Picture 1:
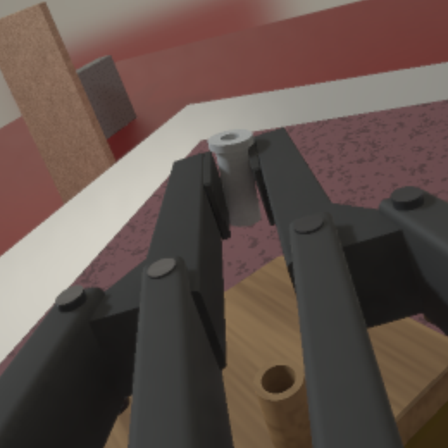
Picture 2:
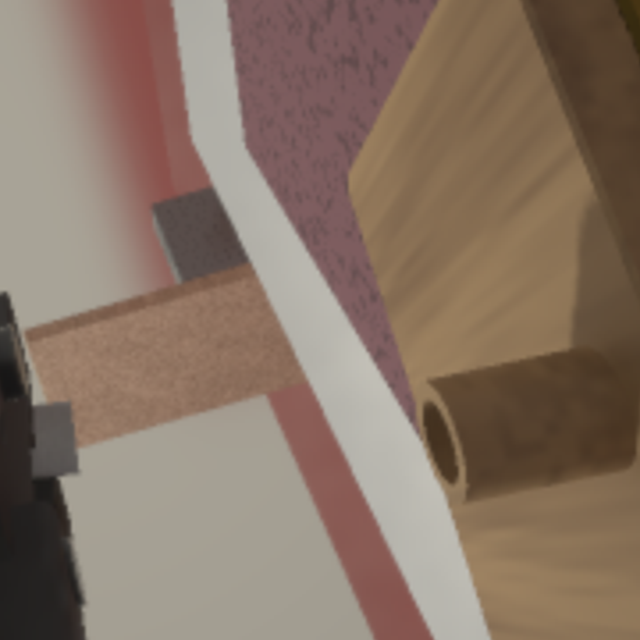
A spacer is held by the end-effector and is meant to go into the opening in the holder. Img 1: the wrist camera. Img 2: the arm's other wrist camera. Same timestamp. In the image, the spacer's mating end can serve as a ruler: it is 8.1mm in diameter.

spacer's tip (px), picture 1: (245, 218)
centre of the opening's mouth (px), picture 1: (278, 378)
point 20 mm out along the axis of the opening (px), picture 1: (255, 307)
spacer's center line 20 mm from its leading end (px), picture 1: (231, 143)
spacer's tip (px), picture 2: (75, 437)
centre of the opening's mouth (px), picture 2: (439, 442)
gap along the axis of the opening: 35.3 mm
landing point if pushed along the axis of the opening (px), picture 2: (389, 369)
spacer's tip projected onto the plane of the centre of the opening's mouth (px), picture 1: (281, 337)
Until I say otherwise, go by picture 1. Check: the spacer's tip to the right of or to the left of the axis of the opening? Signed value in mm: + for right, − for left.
3.9
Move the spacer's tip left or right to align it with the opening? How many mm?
left, 3.9 mm
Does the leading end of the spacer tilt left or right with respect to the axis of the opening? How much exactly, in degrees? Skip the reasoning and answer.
left, 6 degrees
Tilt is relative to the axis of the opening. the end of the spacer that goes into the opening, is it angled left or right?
left
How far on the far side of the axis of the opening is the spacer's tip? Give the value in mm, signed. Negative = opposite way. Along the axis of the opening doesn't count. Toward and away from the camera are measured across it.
13.0
